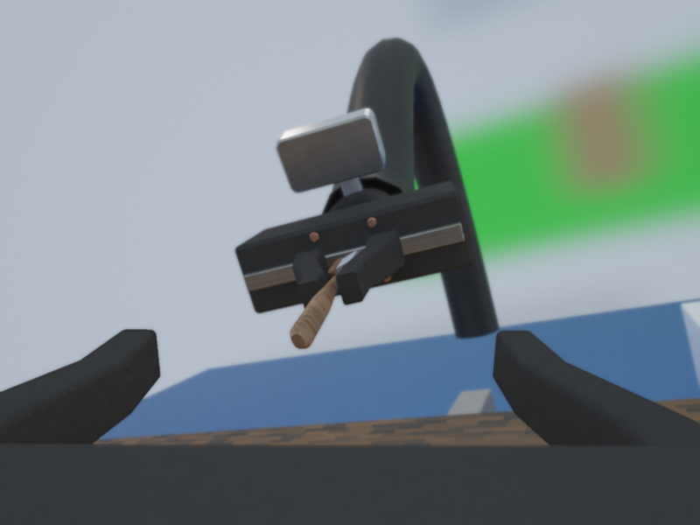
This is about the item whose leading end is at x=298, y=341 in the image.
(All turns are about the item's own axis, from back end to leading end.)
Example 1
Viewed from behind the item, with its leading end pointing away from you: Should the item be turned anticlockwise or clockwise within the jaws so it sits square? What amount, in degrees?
17.7 degrees anticlockwise

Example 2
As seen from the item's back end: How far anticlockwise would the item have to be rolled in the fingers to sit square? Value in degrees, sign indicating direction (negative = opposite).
17.7

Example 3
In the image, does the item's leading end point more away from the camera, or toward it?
Toward
